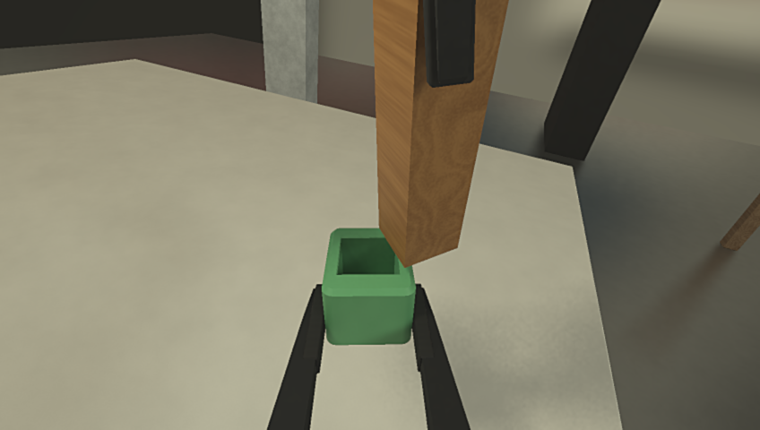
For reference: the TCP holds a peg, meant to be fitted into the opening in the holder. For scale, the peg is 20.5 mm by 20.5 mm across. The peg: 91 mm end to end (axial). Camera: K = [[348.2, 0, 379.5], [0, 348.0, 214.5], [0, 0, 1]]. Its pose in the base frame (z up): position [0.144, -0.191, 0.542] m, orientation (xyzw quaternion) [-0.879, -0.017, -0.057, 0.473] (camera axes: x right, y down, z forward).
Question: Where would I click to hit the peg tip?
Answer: (417, 237)

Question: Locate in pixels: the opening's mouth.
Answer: (368, 254)

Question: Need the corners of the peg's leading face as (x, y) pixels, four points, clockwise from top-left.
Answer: (378, 227), (427, 211), (457, 248), (404, 268)

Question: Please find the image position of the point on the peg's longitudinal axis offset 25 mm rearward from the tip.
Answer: (421, 181)

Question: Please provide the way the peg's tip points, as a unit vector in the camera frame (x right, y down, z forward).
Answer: [0.02, 0.72, 0.69]

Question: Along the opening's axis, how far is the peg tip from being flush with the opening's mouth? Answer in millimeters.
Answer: 8 mm

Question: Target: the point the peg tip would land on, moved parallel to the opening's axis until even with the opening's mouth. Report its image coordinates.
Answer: (415, 254)

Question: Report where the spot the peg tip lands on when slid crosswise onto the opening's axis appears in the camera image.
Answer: (368, 237)

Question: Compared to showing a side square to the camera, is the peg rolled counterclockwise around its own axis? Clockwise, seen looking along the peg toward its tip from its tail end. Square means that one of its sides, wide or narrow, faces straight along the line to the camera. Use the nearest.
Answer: Yes

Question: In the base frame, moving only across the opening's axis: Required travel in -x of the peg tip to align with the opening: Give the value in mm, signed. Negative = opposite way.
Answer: 17

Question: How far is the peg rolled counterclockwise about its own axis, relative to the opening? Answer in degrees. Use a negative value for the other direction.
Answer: 23

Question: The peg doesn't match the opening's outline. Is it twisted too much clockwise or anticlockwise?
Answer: anticlockwise

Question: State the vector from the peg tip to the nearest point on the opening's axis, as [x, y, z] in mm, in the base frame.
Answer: [-17.1, 0.1, -1.7]

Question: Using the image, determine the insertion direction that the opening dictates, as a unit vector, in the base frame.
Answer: [0.10, -0.03, -0.99]

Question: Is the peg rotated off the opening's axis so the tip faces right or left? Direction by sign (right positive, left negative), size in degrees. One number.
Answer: 1

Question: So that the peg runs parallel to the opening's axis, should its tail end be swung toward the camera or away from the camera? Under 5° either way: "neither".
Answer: Away

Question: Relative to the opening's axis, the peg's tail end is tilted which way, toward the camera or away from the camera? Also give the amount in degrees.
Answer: 12° toward

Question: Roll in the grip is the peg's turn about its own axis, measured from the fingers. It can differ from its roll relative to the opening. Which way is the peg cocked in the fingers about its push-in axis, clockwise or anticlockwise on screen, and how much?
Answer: anticlockwise, 22°

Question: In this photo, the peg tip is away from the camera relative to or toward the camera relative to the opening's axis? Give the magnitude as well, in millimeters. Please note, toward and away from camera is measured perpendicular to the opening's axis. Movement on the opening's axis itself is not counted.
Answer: 1 mm away

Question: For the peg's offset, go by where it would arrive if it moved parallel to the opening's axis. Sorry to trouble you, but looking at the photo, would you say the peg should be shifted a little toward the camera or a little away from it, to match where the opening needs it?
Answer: toward

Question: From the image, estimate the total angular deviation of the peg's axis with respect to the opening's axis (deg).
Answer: 12
